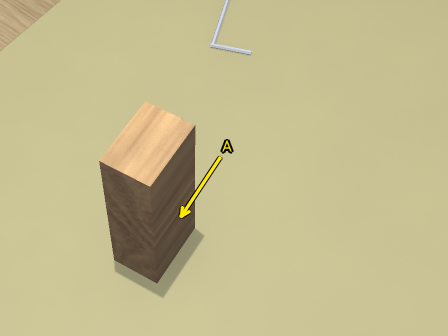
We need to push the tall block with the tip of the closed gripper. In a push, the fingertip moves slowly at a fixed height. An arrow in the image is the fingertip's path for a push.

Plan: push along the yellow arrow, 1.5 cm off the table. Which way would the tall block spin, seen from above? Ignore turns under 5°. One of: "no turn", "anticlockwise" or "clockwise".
clockwise
